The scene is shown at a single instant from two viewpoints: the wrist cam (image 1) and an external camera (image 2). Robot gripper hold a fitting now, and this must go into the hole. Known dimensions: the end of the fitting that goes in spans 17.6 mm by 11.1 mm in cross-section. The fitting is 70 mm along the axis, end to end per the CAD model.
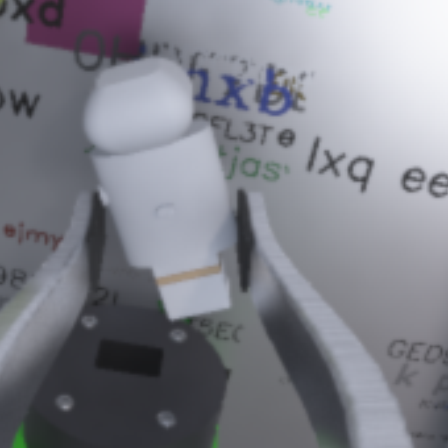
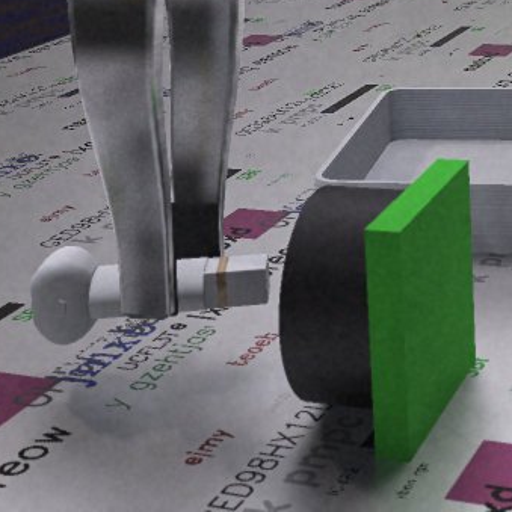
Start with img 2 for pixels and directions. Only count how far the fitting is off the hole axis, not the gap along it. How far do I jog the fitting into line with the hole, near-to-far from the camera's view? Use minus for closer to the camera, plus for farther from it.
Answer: -16.5 mm
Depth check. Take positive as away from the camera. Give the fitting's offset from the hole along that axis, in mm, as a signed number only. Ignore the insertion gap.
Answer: +16.5
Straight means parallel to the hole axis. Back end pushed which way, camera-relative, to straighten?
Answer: Away from the camera.
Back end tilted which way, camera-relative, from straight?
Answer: Toward the camera.
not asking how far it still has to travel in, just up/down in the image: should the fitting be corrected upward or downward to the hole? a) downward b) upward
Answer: a
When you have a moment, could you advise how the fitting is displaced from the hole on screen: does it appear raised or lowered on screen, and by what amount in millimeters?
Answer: Raised, 7.6 mm
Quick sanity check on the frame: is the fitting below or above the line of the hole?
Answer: Above
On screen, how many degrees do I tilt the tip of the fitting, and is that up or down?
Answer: 9°, down
